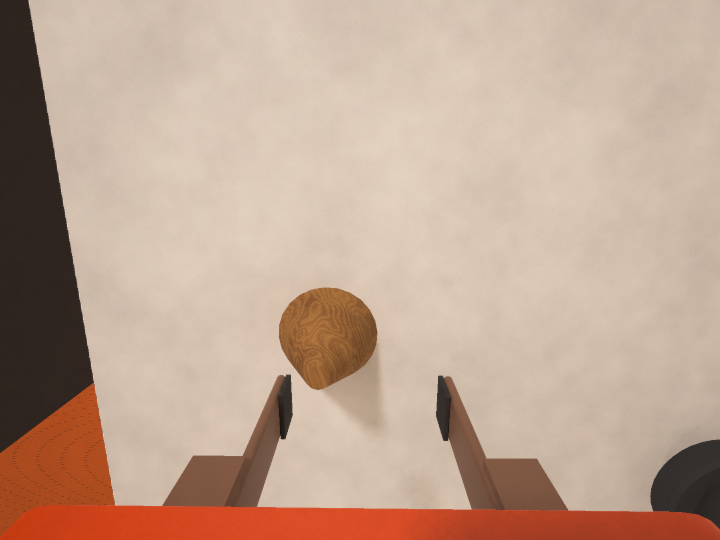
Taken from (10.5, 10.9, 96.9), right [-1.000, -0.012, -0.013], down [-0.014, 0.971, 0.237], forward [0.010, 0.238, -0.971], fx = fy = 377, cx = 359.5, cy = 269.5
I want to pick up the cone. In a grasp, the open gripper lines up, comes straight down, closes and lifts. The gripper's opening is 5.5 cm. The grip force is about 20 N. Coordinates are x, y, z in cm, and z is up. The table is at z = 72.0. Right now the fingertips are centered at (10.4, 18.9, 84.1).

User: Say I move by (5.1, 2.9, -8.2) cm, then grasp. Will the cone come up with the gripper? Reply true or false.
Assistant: false

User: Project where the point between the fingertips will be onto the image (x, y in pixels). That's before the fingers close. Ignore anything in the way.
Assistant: (280, 360)

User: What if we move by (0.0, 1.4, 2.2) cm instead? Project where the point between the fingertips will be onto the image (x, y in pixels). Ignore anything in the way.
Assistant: (363, 469)

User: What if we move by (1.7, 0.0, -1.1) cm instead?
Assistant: (323, 379)
